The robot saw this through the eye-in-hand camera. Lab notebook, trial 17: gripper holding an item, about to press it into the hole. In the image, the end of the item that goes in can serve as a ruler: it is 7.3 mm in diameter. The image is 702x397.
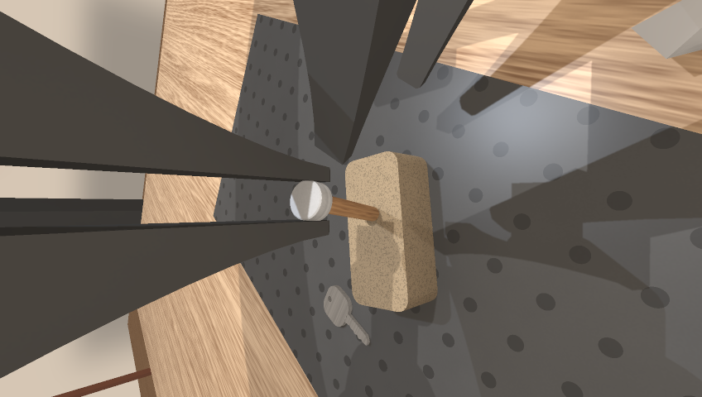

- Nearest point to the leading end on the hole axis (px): (367, 218)

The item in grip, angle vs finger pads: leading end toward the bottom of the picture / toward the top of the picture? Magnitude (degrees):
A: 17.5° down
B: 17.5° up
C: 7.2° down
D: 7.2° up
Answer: C
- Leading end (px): (372, 213)
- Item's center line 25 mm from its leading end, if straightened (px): (333, 214)
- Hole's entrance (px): (370, 218)
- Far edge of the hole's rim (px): (365, 218)

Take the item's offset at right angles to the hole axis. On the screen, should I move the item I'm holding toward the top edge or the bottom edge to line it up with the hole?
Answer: bottom

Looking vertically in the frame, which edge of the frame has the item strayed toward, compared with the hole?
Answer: The top edge
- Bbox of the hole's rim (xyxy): [365, 211, 376, 226]

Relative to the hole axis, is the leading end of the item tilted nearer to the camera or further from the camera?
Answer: Further

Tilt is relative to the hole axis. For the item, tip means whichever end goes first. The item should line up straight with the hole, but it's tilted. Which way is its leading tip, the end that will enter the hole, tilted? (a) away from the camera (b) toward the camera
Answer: a
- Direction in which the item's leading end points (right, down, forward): [0.53, 0.14, 0.84]
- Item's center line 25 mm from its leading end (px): (345, 208)
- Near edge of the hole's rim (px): (376, 218)

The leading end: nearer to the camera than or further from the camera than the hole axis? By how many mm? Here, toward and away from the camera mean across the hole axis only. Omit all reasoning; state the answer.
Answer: 3.6 mm nearer

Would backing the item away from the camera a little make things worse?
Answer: No
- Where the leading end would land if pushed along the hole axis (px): (375, 213)
